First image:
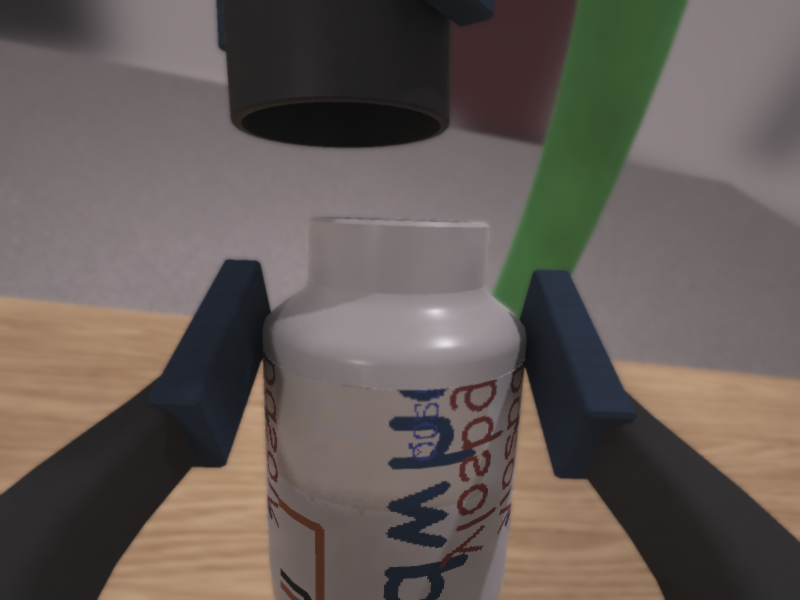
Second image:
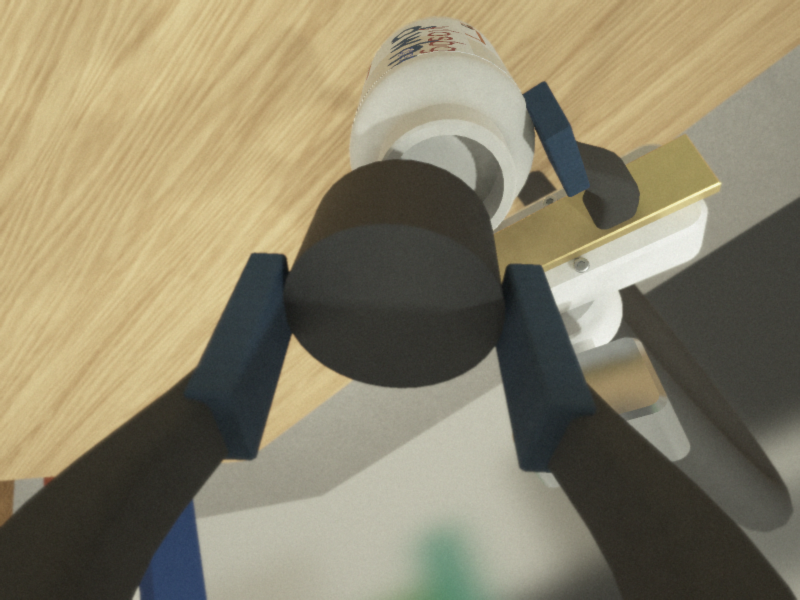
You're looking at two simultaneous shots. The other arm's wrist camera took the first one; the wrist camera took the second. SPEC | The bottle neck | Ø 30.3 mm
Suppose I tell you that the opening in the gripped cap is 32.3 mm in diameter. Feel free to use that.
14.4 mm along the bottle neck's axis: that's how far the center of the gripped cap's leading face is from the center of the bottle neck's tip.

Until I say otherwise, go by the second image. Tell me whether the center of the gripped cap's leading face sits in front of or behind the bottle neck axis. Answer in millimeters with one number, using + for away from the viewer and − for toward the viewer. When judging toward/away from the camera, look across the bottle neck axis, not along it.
3

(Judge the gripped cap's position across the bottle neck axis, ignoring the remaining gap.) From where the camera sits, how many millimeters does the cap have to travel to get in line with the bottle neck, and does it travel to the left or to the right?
9 mm, to the right

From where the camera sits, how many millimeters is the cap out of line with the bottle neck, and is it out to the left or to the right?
9 mm, to the left

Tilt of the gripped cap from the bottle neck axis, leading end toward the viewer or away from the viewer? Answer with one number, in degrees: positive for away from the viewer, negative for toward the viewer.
0
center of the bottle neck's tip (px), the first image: (398, 219)
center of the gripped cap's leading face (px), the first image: (343, 129)
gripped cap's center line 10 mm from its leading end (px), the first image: (341, 64)
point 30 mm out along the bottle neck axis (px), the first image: (405, 22)
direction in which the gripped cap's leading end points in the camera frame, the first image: [0.01, 0.99, 0.17]
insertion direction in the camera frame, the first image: [-0.03, 0.98, 0.20]
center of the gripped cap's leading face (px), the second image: (401, 245)
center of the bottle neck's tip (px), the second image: (445, 192)
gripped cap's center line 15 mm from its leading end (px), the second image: (395, 294)
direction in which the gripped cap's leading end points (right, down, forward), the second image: [0.08, -0.66, 0.75]
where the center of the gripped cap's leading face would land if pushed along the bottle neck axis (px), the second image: (402, 208)
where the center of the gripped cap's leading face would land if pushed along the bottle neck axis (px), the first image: (342, 217)

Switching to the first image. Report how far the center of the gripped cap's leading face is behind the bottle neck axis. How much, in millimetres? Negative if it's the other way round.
3

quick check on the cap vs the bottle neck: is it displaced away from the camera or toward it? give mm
away from the camera, 3 mm

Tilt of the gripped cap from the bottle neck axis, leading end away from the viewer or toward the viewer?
toward

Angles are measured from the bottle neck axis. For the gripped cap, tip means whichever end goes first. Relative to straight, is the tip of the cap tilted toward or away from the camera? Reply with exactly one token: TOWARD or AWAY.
TOWARD
